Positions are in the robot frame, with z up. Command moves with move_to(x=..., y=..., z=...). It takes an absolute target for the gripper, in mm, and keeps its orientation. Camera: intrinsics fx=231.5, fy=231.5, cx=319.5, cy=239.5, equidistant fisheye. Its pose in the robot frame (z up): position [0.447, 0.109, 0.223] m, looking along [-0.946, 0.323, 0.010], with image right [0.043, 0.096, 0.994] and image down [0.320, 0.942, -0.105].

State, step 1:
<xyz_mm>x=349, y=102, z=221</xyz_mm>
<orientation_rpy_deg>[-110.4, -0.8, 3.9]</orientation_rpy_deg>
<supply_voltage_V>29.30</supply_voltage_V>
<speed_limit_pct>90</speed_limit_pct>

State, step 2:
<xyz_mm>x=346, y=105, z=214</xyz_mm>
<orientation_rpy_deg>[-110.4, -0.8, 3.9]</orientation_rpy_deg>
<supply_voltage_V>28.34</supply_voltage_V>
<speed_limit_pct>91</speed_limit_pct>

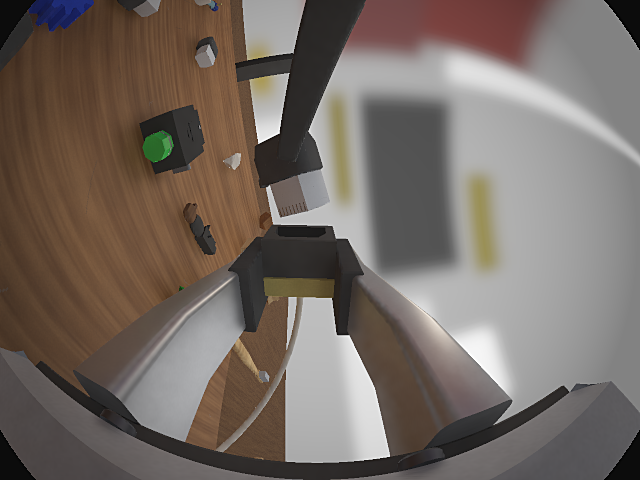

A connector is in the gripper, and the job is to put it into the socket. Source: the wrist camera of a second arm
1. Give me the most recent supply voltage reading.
28.34 V

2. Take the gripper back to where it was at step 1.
move_to(x=349, y=102, z=221)
